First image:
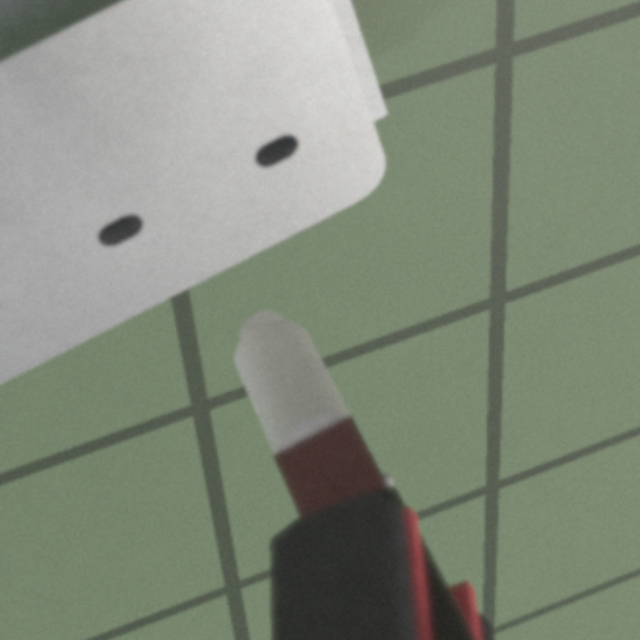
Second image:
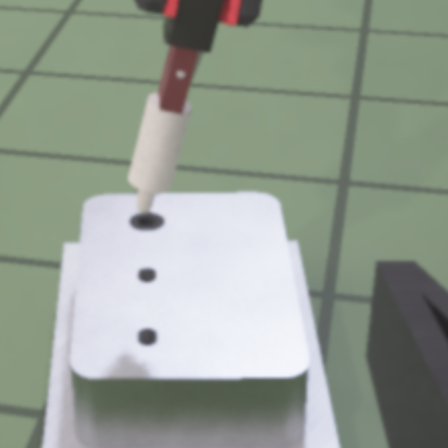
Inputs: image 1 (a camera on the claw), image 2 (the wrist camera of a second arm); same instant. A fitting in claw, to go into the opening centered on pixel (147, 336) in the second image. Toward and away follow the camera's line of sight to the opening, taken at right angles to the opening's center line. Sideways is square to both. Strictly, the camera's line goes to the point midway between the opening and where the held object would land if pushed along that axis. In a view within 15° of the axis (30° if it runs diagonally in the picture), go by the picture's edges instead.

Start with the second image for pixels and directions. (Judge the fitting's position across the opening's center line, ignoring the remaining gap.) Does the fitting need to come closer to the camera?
Yes.
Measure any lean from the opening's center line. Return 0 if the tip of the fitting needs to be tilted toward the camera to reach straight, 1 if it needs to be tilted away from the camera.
1
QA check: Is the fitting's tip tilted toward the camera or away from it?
The tip is tilted 2° toward the camera.
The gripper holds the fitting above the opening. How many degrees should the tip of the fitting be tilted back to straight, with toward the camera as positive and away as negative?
-2°
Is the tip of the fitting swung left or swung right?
It's swung left.
